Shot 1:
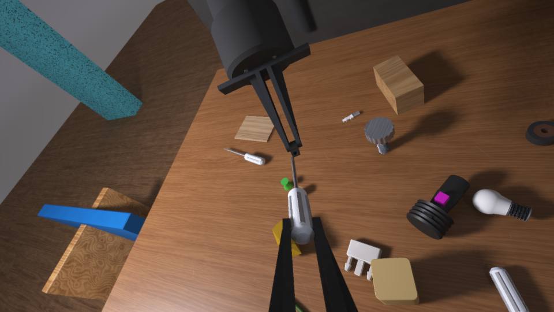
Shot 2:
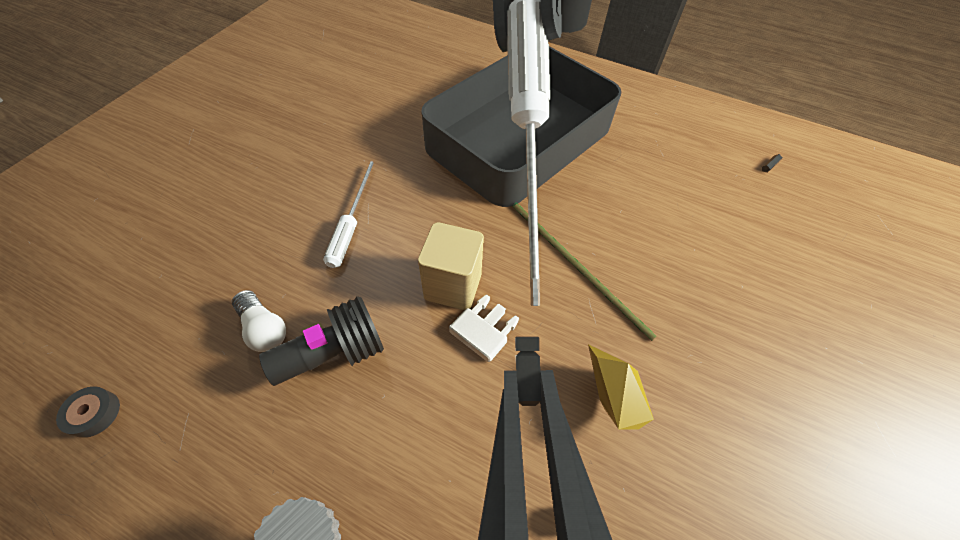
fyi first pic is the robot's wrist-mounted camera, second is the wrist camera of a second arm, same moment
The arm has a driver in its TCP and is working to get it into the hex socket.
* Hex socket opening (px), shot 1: (295, 153)
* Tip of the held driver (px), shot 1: (292, 158)
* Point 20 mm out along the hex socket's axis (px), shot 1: (297, 163)
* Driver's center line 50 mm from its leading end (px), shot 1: (295, 182)
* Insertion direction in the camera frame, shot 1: [-0.03, -0.47, 0.88]
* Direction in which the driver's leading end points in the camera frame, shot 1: [0.00, -0.39, 0.92]
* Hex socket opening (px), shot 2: (526, 336)
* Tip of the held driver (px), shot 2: (535, 306)
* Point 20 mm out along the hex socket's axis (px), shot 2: (525, 282)
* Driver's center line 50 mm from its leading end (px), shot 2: (531, 170)
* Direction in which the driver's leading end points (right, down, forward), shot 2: [0.02, 1.00, -0.08]
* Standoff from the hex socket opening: 11 mm
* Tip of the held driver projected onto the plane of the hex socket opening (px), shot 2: (536, 336)
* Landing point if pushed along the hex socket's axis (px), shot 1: (291, 153)

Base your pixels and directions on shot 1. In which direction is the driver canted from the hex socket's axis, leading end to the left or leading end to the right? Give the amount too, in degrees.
Right, 0.9°

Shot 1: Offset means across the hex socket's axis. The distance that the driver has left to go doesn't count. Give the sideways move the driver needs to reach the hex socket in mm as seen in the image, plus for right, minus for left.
+4 mm

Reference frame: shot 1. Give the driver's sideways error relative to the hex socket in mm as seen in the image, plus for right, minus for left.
-4 mm

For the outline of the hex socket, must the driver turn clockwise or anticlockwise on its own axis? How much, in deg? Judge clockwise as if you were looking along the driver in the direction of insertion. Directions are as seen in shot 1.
Hard to tell from this view: probably between 59.0° clockwise and 21.0° anticlockwise. I'd look again from closer, or from another side.

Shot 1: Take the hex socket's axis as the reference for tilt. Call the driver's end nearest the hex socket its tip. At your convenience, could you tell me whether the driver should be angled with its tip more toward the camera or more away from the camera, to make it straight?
Toward

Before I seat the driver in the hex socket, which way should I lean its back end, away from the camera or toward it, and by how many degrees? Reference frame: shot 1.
Away from the camera, by 5.5 degrees.
